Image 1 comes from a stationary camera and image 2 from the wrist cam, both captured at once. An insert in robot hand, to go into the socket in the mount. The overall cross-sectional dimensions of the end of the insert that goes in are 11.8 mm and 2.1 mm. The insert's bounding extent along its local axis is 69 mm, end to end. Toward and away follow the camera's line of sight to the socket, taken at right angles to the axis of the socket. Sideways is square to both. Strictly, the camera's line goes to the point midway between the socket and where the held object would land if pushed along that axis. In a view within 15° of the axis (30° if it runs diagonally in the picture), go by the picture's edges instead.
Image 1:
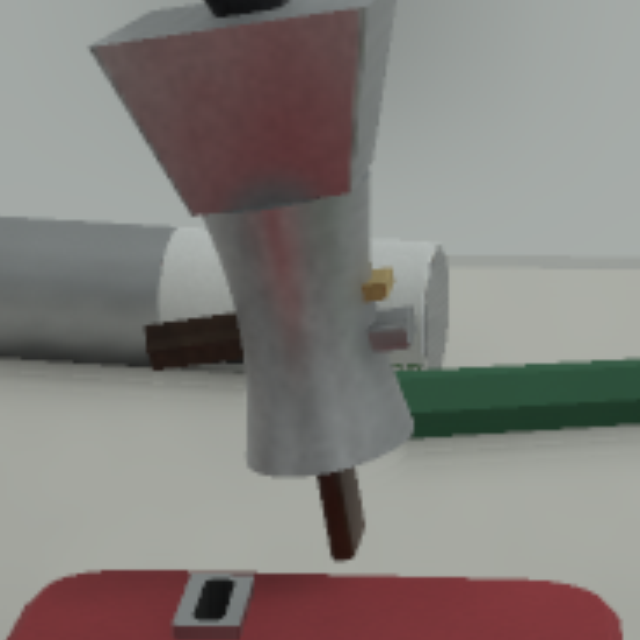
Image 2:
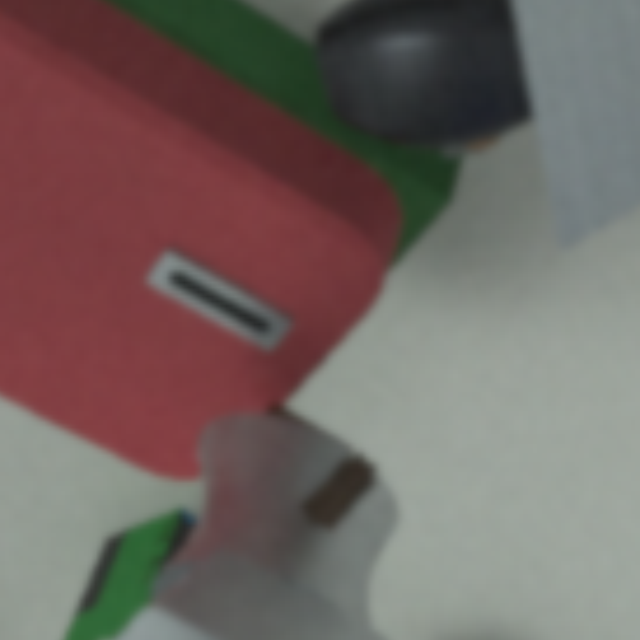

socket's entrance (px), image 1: [214, 599]
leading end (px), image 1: [349, 543]
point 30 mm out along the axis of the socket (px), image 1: [215, 236]
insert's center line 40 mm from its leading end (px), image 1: [267, 90]
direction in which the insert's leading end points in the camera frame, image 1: [0.14, 0.96, 0.26]
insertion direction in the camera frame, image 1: [-0.04, 0.97, 0.25]
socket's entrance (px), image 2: [219, 302]
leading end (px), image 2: [311, 430]
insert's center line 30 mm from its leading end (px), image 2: [271, 620]
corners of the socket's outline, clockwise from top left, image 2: [174, 266], [275, 324], [263, 337], [164, 281]
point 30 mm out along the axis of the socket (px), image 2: [130, 519]
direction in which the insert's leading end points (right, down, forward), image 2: [0.01, -0.57, 0.82]
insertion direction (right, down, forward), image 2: [0.12, -0.68, 0.72]
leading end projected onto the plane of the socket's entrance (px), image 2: [312, 427]
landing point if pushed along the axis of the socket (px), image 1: [349, 547]
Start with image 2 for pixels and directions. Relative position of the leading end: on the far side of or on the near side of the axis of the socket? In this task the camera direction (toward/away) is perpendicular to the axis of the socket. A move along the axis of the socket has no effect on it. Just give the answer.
far side
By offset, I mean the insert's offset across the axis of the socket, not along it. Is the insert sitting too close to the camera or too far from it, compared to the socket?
Too far
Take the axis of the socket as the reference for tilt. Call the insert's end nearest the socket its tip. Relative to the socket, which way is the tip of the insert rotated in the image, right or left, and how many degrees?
Left, 3 degrees
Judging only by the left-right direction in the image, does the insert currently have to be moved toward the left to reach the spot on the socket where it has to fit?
Yes
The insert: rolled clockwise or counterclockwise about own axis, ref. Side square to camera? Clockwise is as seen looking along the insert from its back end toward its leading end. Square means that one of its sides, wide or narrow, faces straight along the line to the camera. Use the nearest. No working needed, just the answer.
clockwise
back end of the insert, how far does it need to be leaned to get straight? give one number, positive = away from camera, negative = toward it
+10°
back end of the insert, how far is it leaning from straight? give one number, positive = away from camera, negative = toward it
-10°
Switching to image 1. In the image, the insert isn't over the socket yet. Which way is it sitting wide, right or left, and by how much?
Right, 11 mm
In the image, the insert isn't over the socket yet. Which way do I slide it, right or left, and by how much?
Left, 11 mm
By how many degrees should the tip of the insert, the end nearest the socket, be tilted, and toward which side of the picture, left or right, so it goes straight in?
11° to the left
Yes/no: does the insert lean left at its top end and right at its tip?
yes
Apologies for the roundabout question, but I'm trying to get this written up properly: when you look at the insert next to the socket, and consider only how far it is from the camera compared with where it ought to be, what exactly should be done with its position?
Move it closer to the camera
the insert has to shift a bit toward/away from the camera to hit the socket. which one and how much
toward, 16 mm
